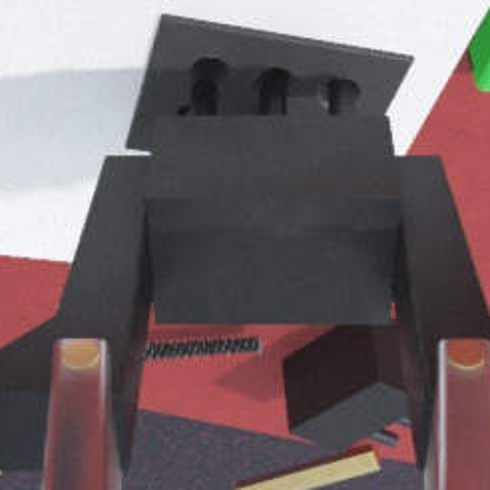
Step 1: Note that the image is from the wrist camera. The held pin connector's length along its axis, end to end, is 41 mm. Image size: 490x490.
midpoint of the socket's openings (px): (265, 107)
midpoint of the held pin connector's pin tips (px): (272, 118)
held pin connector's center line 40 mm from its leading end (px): (272, 260)
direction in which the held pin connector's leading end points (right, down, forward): [0.00, -0.60, 0.80]
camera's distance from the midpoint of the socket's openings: 19.8 cm
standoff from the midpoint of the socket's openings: 3 mm
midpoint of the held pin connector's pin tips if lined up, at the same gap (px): (266, 120)
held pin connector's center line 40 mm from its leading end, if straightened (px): (292, 304)
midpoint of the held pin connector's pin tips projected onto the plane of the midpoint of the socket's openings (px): (271, 105)
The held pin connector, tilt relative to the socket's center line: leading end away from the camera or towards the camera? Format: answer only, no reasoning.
away
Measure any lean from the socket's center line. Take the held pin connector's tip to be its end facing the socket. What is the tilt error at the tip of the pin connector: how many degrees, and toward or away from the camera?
15.0° away from the camera
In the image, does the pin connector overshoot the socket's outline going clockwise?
No.
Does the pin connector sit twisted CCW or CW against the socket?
It sits twisted 15.9° CCW.
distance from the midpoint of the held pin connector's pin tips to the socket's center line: 1 mm
